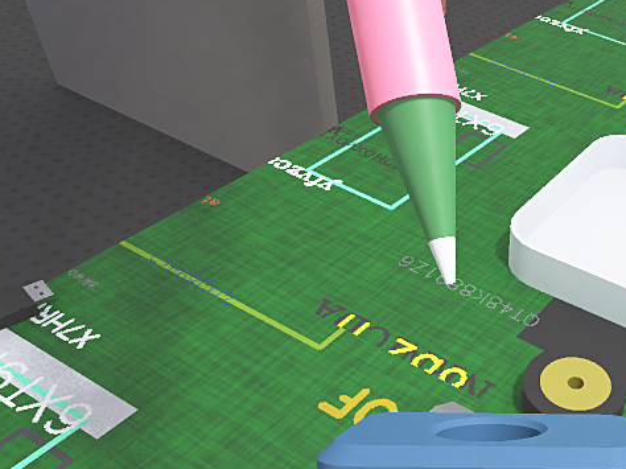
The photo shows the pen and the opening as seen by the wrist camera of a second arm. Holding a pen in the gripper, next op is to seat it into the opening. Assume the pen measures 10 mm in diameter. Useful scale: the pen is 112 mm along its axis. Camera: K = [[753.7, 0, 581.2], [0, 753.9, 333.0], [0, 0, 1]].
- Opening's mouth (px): (488, 428)
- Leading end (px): (450, 284)
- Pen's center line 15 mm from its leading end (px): (423, 150)
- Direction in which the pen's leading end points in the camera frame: [0.20, 0.98, -0.04]
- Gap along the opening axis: 16.4 mm
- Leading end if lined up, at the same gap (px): (489, 284)
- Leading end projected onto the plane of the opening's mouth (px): (450, 432)
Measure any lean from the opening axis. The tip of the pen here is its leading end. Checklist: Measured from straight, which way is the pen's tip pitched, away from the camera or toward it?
The tip is pitched 9° toward the camera.
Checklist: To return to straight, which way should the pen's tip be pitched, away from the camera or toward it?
The tip should be pitched 9° away from the camera.
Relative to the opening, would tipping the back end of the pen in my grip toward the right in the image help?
Yes
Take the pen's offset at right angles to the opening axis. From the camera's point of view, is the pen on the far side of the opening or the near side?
The near side
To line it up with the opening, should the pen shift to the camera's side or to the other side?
the other side
